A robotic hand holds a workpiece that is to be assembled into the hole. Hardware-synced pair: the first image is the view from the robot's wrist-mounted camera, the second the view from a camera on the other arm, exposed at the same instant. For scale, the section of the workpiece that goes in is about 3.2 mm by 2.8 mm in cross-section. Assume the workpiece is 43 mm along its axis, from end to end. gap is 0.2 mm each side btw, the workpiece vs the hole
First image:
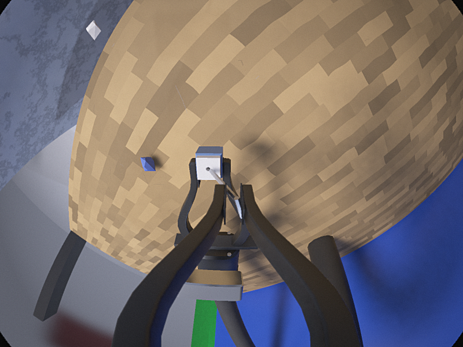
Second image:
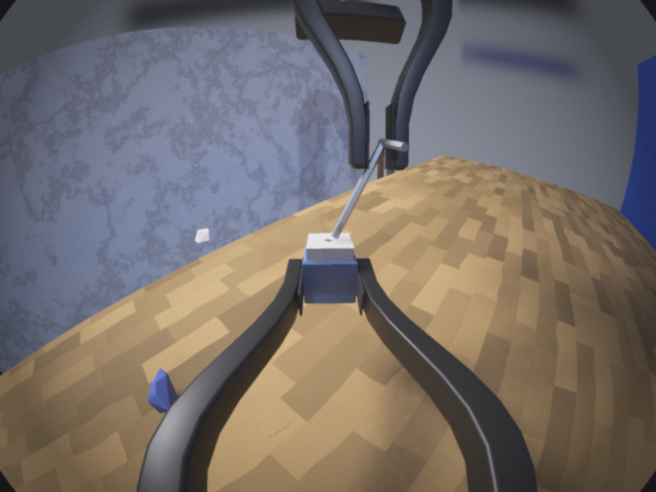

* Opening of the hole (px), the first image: [208, 169]
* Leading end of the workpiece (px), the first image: [210, 170]
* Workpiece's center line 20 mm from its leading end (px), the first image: [221, 182]
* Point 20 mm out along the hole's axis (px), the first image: [205, 182]
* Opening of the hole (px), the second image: [329, 240]
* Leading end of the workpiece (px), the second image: [334, 237]
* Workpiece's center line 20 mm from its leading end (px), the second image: [357, 192]
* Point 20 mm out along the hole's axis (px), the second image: [329, 190]
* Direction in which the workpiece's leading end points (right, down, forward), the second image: [-0.44, 0.85, 0.30]
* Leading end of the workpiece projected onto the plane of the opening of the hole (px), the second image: [334, 240]
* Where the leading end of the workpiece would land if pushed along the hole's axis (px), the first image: [210, 169]

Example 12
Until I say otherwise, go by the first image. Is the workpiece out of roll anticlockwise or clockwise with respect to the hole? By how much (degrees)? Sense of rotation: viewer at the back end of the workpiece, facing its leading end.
Hard to tell from this view: probably between 22° clockwise and 39° anticlockwise. A closer look or another angle would help.

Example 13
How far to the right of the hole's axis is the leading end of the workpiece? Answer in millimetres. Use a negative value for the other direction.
2.0

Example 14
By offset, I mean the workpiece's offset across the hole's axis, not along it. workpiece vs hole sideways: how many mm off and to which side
2.0 mm, right

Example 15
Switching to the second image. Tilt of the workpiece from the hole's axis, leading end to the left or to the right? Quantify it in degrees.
26° left

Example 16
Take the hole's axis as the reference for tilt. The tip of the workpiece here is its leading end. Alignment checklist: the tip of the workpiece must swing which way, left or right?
right
